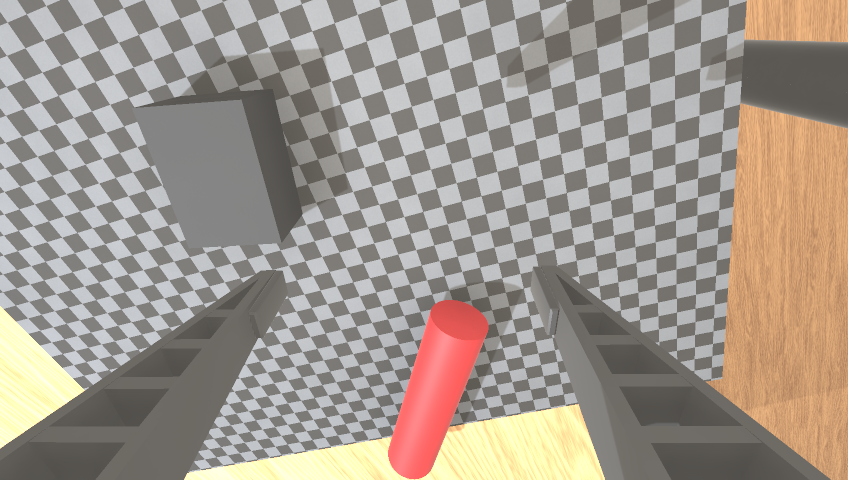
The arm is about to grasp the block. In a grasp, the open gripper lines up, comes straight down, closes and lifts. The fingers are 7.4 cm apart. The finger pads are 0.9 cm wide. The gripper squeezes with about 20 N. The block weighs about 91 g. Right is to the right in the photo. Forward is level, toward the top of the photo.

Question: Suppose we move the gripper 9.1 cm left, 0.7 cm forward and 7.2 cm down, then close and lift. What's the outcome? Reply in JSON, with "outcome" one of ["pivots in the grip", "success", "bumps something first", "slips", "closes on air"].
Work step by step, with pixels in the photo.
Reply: Open fingertips: (142, 179) and (299, 175)
Their height above the table: 2.6 cm
Way in: clear.
The fingers overlap it by 0.8 cm from their tips.
Width at the pads: 4.5 cm
Once gripped, the pads press on it head-on.
Weight: about 91 g
Center of mass: (230, 169), 0.1 cm horizontally from the middle of where it's gripped
The pads can hold that.
Answer: {"outcome": "success"}
